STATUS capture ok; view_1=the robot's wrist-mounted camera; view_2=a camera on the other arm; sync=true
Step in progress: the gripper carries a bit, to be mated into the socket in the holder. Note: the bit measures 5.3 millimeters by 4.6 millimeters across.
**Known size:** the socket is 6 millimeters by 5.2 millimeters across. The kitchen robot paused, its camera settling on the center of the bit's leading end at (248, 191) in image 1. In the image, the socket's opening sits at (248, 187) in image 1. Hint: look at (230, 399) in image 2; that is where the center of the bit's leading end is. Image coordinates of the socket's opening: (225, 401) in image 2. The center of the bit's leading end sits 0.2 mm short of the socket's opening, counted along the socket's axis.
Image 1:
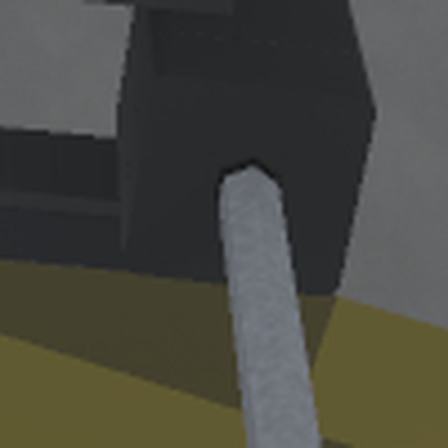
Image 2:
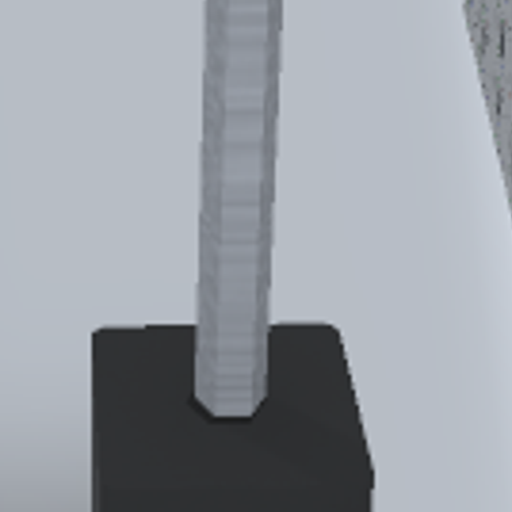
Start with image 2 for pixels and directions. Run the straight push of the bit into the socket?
Yes. It's lined up and straight, so push it straight in.
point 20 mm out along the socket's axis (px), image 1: (269, 333)
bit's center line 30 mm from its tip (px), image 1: (280, 423)
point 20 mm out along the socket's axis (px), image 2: (233, 170)
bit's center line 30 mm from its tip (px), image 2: (242, 43)
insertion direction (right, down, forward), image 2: [0.01, 0.92, 0.39]
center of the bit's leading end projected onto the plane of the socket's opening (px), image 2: (229, 400)
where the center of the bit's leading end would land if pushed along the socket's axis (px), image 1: (247, 190)
